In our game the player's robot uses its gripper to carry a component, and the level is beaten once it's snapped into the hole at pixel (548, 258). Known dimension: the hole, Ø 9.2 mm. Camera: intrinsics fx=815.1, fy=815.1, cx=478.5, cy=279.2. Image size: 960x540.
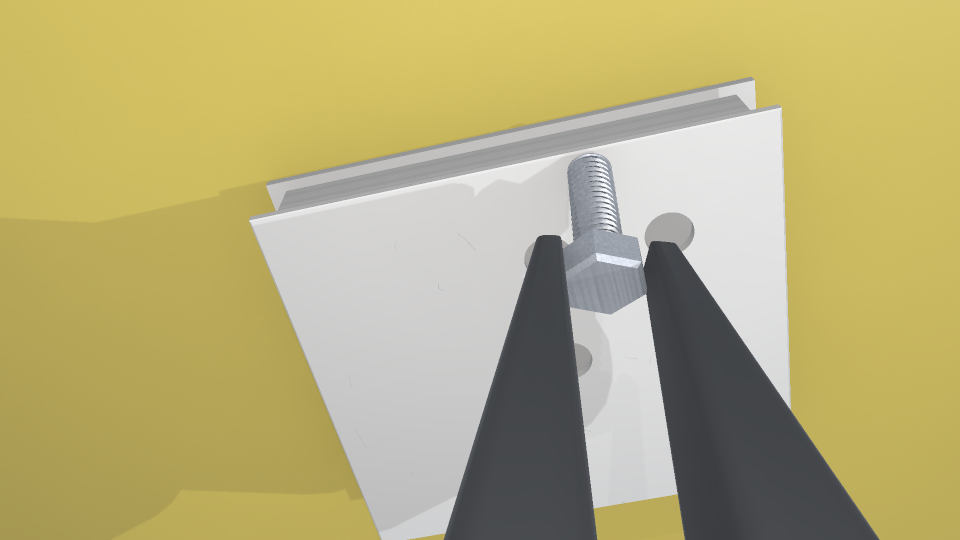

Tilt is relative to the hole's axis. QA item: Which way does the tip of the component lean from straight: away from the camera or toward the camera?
The tip leans 15° toward the camera.
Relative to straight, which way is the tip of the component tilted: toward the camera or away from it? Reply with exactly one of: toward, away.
toward
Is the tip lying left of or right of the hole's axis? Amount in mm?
right, 10.9 mm
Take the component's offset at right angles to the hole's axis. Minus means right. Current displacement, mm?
-10.9 mm
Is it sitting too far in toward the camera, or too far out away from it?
Too far in toward the camera
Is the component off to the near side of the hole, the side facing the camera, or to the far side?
near
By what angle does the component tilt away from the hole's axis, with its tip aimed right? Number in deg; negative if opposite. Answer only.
6
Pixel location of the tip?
(589,169)
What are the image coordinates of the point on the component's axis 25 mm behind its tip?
(602,273)
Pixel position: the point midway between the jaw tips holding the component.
(602,254)
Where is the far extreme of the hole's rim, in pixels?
(554,278)
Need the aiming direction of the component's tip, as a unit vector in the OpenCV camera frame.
[0.01, -0.73, 0.68]
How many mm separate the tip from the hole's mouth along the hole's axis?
1.2 mm
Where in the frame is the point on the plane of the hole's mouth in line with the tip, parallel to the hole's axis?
(588,167)
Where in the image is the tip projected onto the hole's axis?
(549,261)
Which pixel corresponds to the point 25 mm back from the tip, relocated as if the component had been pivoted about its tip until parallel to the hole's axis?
(611,237)
